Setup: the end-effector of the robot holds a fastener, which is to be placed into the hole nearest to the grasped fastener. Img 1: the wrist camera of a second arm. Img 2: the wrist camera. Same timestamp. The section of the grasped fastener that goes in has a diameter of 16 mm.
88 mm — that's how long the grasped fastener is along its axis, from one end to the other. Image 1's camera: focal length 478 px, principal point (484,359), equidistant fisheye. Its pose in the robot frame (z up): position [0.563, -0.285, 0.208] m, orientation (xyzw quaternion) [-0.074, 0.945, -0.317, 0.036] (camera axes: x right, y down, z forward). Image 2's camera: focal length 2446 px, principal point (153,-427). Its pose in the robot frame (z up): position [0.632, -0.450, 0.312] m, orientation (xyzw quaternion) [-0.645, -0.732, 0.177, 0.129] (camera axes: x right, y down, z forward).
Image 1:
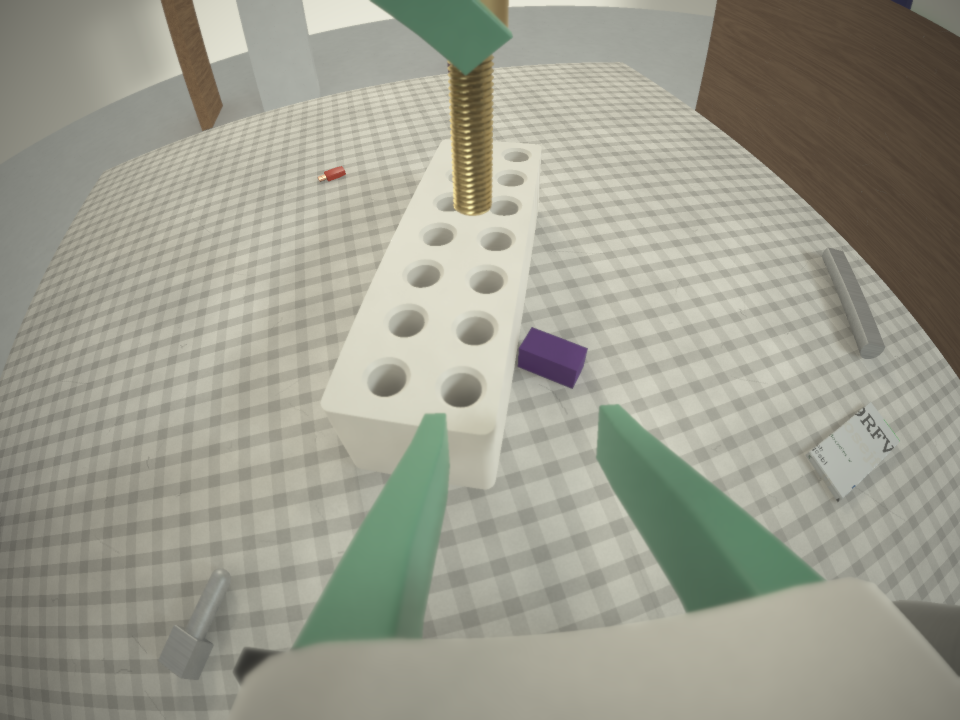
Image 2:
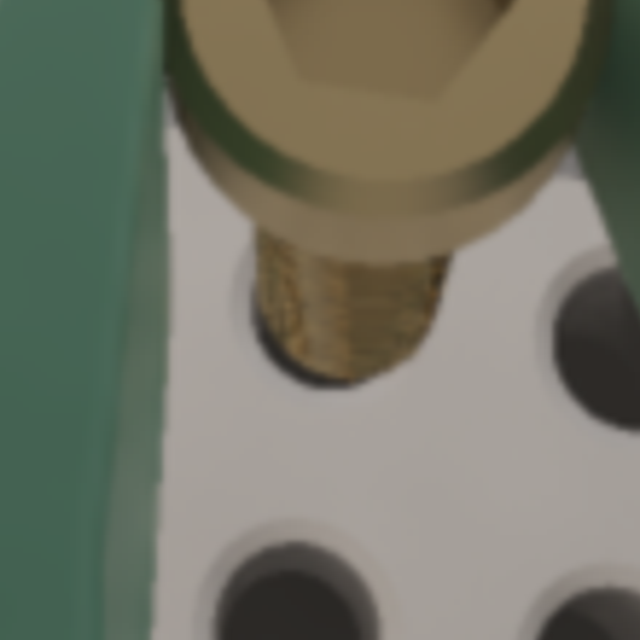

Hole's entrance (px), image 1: (486,278)
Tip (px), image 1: (472,206)
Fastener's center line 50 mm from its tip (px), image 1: (471,92)
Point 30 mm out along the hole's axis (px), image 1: (485,227)
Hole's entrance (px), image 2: (330,304)
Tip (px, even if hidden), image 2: (349,285)
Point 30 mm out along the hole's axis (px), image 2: (339,252)
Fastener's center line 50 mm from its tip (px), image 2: (364,146)
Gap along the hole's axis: 42 mm
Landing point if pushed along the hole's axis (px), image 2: (335,352)
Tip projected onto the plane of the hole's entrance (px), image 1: (476,279)
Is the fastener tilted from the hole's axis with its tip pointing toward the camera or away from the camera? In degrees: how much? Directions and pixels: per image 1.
Toward, 1°
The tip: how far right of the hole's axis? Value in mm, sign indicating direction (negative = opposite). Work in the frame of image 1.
-5
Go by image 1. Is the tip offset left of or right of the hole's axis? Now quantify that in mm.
Left, 5 mm
